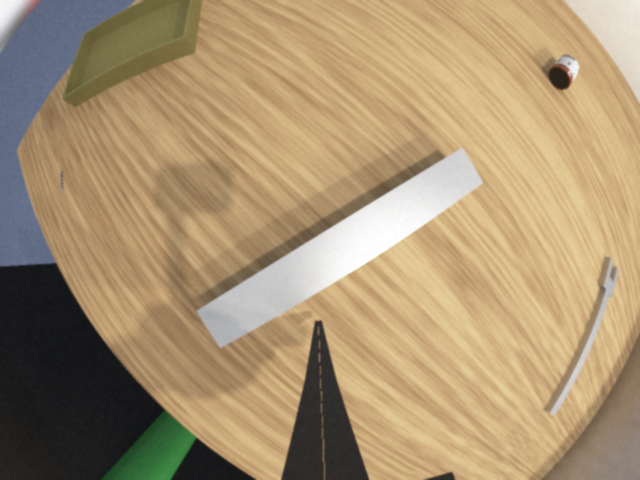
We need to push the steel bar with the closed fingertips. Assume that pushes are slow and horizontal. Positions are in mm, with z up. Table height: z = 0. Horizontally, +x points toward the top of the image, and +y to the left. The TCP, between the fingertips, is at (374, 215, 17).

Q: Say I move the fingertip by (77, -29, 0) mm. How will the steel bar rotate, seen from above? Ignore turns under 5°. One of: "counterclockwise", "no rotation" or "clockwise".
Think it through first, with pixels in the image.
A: The push goes from (318, 322) to (361, 211).
In the image, it goes mostly up.
The center of mass is at (346, 244).
The push's line passes through the center of mass.
Pushing up, through the center of mass, slides it with almost no turn.
Answer: no rotation
